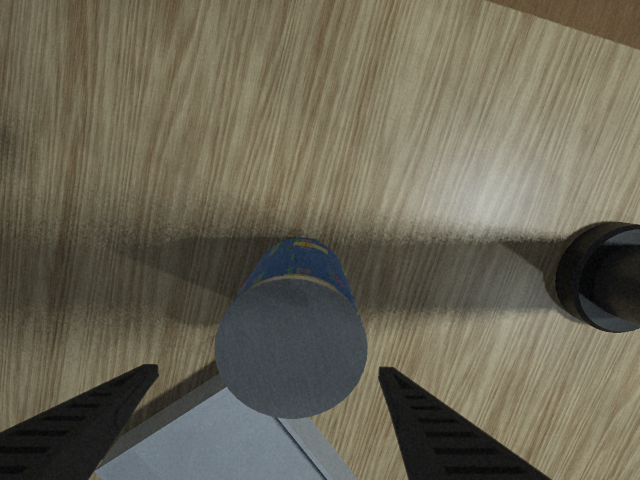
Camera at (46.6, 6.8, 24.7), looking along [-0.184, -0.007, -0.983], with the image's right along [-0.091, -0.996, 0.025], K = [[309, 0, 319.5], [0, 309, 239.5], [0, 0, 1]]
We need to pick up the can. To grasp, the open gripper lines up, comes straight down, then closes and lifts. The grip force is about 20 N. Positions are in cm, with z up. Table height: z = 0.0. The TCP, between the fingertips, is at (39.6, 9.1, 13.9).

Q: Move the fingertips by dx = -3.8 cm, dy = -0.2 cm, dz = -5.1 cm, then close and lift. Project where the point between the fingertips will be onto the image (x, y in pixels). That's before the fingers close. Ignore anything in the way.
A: (293, 376)

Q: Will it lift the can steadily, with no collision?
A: No

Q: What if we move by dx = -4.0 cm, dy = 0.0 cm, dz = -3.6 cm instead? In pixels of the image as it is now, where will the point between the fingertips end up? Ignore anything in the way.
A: (288, 398)

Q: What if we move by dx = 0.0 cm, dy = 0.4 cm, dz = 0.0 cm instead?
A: (258, 372)

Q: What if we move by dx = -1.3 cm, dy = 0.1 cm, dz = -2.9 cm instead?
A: (278, 360)

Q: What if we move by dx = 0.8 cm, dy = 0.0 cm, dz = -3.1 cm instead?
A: (277, 317)

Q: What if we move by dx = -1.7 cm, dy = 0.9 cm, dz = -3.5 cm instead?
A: (265, 361)
